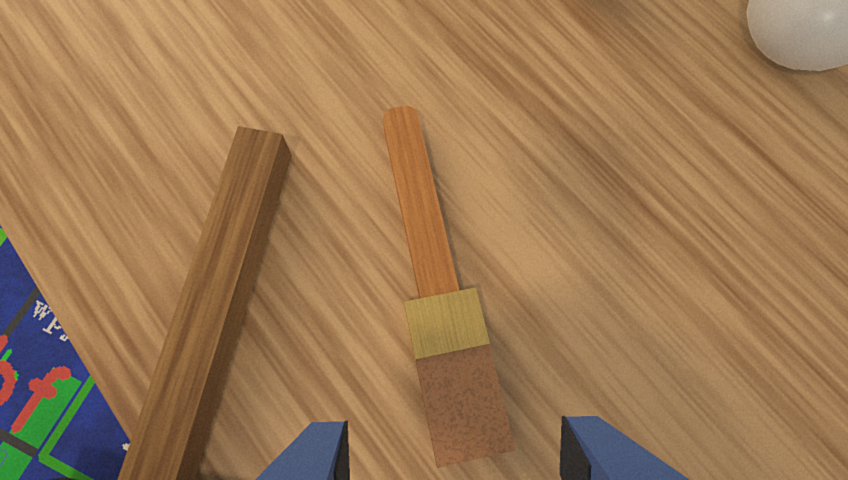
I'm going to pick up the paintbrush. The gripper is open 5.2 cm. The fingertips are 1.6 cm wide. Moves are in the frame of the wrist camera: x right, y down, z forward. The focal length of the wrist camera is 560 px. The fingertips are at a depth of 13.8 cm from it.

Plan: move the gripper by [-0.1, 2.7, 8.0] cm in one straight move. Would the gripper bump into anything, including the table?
No.
